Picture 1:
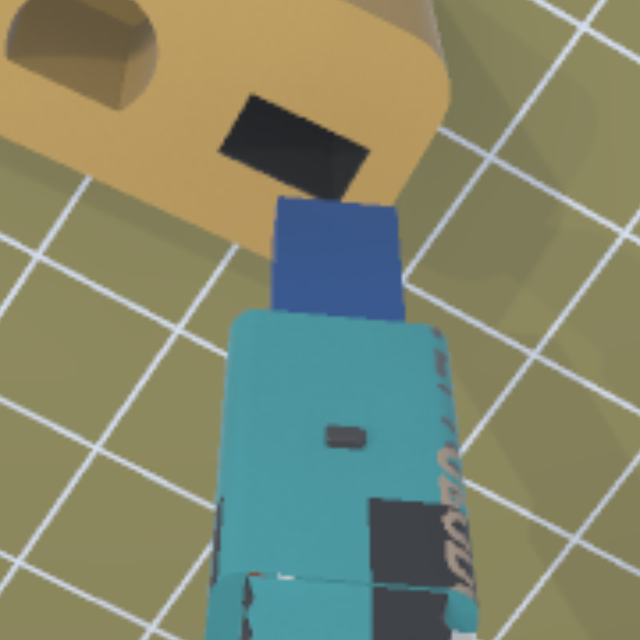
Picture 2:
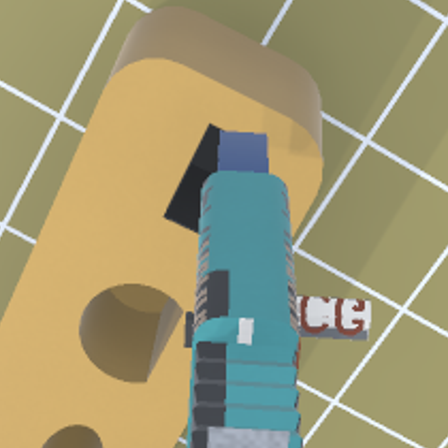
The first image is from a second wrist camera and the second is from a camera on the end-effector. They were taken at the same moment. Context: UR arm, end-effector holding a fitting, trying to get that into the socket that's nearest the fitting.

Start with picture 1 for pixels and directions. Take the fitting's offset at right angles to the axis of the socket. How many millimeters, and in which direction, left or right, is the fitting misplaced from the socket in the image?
3.8 mm, right
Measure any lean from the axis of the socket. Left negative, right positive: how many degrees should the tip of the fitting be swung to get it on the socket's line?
-2°
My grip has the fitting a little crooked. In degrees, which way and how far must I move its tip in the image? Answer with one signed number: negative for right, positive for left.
2°
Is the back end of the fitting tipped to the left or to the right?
left
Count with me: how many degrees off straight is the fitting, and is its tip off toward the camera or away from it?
3 degrees, toward the camera.
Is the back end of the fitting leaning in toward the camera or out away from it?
away
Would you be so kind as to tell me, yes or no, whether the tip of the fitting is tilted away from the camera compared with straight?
No
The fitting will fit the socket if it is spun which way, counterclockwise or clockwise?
clockwise
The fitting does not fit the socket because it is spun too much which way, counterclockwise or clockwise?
counterclockwise
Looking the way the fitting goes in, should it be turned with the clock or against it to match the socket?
With it
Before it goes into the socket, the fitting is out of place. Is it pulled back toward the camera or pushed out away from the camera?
Pushed out
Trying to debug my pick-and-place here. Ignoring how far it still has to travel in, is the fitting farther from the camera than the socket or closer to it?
Farther
